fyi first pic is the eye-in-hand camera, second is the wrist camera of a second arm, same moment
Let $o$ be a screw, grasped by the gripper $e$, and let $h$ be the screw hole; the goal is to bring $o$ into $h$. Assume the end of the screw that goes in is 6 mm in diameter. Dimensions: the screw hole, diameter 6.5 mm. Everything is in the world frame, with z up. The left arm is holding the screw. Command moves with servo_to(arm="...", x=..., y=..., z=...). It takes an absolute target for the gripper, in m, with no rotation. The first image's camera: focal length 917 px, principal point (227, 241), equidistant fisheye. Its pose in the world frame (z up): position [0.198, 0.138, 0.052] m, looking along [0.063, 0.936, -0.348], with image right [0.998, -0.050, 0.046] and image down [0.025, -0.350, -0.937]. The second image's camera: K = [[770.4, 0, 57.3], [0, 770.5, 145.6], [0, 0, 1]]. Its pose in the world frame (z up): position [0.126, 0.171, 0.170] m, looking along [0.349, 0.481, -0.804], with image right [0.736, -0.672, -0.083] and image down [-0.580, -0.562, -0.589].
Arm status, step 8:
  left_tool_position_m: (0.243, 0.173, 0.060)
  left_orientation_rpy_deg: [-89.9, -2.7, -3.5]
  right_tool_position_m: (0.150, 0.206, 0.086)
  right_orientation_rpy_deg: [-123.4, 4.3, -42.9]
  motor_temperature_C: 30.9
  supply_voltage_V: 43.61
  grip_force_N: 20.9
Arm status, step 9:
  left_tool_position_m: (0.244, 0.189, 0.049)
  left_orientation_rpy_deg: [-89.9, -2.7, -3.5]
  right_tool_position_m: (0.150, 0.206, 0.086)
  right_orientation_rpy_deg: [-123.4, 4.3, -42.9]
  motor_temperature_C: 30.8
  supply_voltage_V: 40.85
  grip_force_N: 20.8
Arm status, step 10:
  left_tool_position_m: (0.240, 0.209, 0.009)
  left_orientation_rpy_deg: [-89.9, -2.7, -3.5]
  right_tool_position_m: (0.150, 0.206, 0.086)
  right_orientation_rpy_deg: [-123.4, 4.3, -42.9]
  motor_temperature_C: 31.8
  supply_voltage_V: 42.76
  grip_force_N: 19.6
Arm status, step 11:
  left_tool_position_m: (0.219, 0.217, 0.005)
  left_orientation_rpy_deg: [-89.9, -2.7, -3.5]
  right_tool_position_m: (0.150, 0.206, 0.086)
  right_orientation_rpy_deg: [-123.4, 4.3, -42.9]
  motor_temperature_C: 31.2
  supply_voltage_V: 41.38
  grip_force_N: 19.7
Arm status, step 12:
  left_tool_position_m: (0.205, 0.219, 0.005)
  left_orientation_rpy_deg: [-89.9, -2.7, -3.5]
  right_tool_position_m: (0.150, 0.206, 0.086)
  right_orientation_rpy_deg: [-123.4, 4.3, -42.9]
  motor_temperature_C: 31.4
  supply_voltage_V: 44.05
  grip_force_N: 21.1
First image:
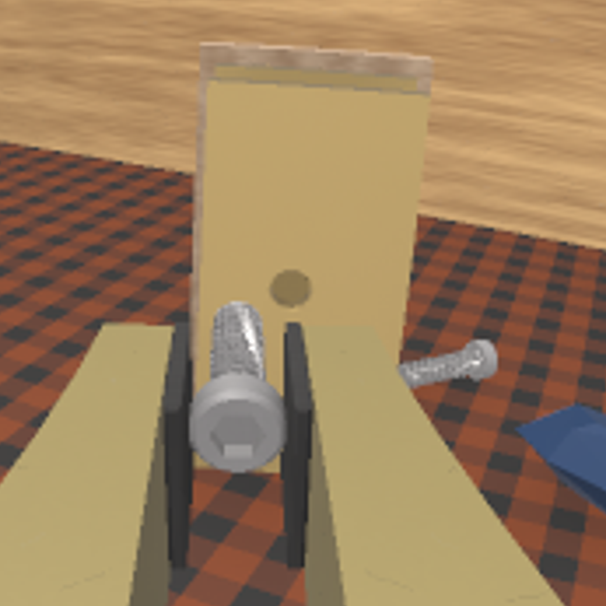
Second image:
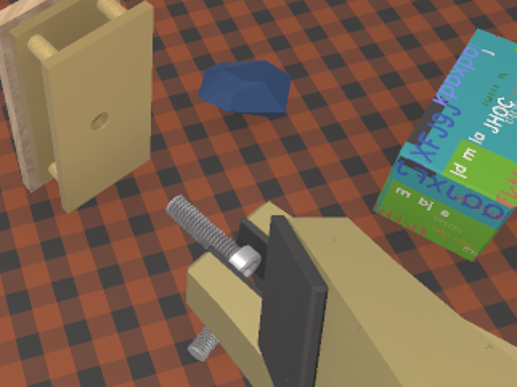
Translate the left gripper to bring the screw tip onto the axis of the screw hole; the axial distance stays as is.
servo_to(arm="left", x=0.212, y=0.218, z=-0.007)
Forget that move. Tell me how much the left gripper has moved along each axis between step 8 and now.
(-0.038, 0.046, -0.055)
